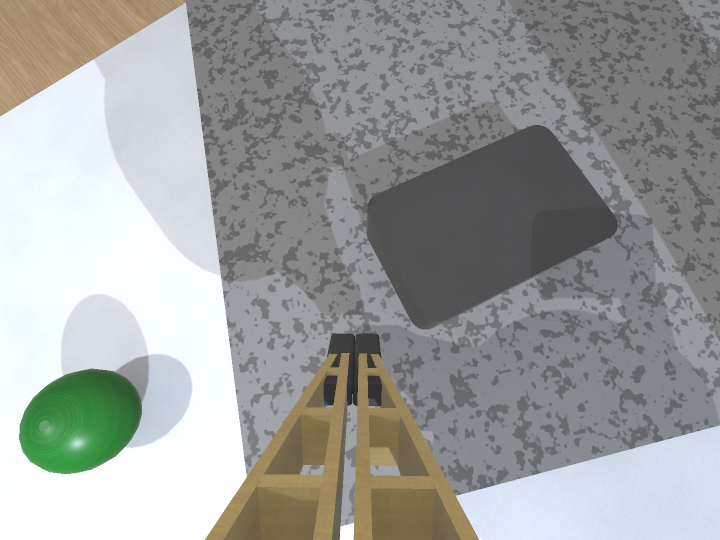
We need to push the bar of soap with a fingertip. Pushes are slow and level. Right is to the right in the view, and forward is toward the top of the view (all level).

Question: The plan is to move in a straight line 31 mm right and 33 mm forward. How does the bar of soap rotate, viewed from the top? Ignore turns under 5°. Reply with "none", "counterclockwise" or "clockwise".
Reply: none

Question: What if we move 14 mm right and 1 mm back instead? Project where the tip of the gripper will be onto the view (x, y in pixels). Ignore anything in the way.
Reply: [390, 345]

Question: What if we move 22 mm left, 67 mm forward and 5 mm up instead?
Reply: [302, 179]
